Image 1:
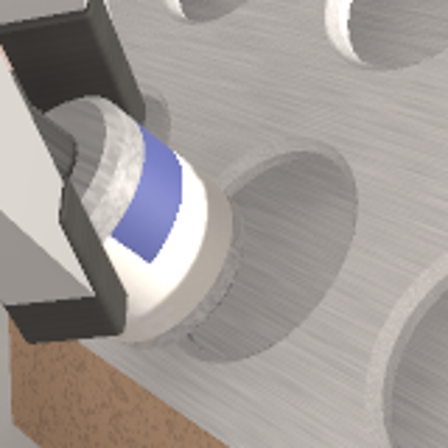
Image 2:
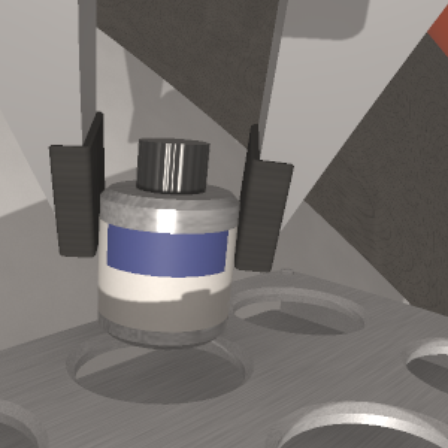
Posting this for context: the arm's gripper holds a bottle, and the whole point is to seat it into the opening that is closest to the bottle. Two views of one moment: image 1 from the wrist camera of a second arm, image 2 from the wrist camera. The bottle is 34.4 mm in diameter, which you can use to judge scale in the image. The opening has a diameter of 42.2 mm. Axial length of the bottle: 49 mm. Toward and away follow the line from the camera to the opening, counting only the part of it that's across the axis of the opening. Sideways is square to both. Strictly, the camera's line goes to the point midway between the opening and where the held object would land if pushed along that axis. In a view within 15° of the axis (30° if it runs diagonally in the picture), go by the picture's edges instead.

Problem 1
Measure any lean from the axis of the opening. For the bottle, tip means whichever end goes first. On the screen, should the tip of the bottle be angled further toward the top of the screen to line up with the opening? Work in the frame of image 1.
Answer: Yes
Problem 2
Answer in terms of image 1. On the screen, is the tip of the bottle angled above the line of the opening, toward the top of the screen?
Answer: No
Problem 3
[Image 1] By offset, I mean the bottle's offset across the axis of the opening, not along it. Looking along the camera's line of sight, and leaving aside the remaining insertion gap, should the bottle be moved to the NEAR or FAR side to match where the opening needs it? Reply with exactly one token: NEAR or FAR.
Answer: NEAR
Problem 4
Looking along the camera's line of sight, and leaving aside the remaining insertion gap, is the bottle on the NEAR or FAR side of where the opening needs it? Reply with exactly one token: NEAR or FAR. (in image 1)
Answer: FAR
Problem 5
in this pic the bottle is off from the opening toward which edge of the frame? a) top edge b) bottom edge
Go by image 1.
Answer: b
